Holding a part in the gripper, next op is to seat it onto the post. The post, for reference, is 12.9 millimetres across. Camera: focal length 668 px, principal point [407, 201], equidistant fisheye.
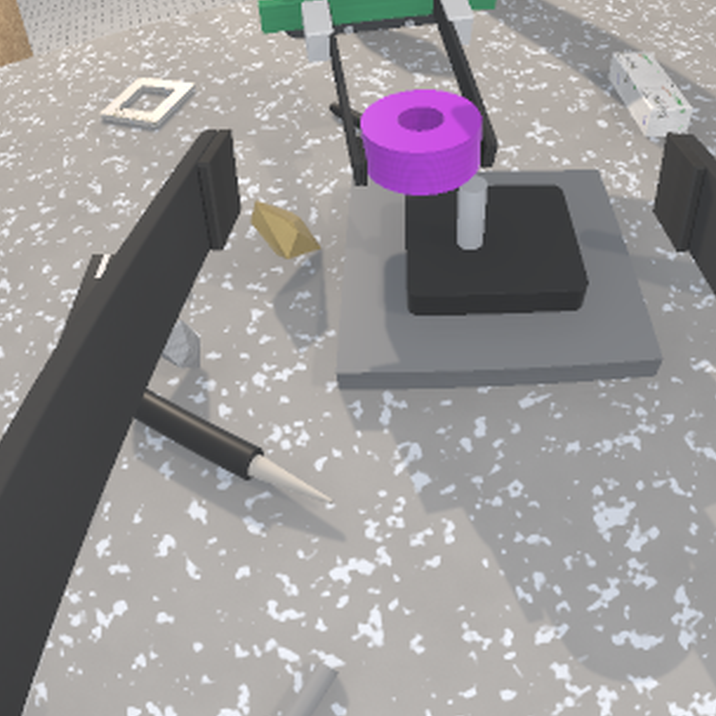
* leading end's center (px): [422, 160]
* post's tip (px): [473, 183]
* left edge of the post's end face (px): [459, 183]
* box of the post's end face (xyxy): [459, 175, 487, 192]
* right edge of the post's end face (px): [487, 184]
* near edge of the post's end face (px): [473, 192]
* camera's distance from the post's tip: 30.5 cm
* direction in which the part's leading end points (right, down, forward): [0.05, 0.78, 0.62]
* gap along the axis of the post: 17 mm
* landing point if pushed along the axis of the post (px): [422, 189]

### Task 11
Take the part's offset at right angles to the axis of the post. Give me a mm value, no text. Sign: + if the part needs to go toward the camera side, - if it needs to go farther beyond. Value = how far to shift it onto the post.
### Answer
-5

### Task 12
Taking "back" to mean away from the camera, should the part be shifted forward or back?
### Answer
back

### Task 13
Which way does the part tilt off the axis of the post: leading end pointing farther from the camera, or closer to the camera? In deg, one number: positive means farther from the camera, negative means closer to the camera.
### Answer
-1.9

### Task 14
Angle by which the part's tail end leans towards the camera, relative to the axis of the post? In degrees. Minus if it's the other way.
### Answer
-1.9
